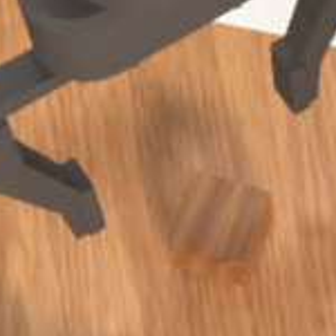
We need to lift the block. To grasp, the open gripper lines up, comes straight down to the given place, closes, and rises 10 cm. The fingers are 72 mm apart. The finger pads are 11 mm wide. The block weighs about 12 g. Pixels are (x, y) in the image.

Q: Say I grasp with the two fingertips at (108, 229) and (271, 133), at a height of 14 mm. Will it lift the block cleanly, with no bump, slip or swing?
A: No
